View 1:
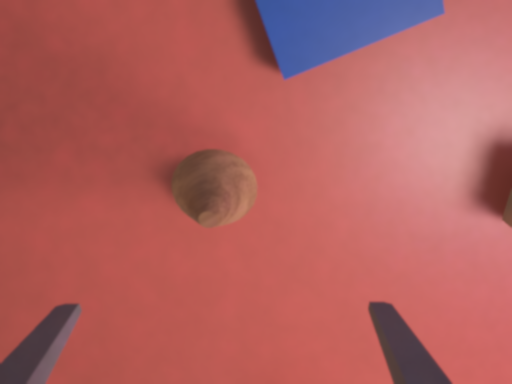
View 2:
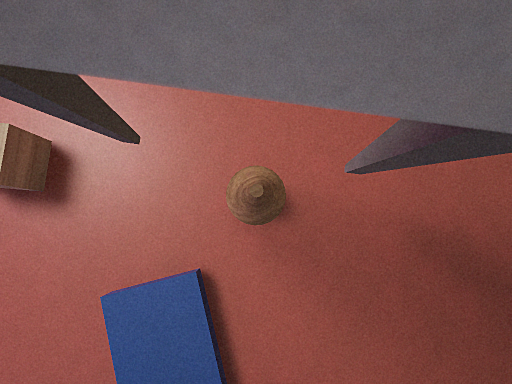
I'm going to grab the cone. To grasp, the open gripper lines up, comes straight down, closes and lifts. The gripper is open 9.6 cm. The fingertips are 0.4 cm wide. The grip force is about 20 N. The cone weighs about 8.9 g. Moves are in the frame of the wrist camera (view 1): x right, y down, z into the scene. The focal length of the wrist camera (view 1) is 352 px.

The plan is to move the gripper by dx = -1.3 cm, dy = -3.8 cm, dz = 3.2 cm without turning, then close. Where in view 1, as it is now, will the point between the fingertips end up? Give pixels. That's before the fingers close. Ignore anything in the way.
(200, 192)

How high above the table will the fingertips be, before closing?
1.7 cm

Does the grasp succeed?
No

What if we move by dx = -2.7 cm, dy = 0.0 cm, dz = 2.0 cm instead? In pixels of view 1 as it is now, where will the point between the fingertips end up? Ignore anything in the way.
(160, 289)
